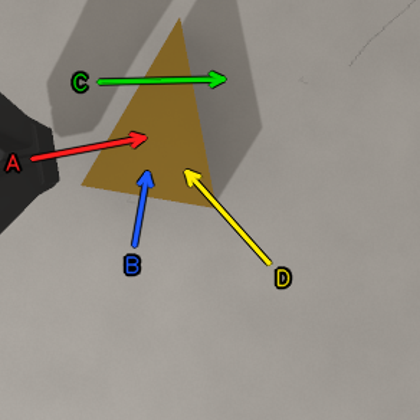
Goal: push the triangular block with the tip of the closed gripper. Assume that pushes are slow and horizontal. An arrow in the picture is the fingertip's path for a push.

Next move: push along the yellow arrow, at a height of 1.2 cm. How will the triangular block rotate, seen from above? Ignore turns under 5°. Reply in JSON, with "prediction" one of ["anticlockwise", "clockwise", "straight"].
{"prediction": "straight"}
